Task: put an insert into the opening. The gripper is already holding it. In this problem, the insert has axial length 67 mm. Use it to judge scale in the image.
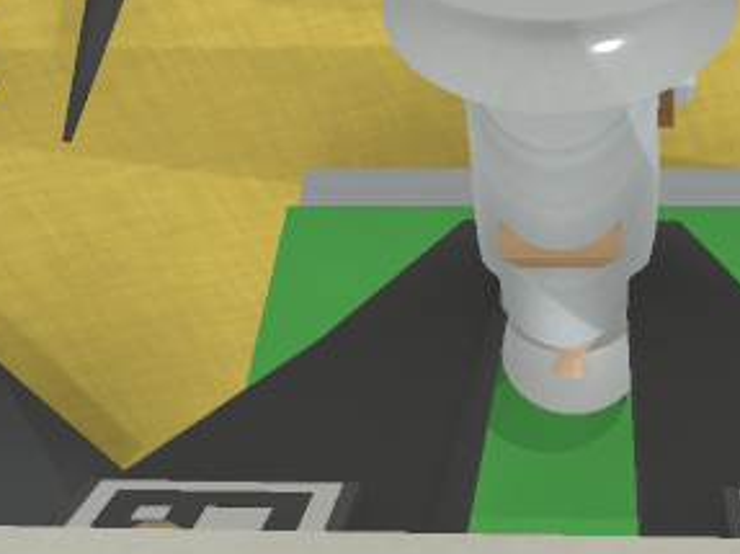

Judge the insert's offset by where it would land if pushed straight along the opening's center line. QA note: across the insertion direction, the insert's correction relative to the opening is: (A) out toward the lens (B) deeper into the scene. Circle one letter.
B
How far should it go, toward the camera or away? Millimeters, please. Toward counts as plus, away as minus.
-3.9 mm
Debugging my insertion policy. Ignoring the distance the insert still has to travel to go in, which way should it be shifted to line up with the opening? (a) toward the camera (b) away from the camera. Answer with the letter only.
b
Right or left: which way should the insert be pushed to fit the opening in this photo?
It should be pushed to the left.
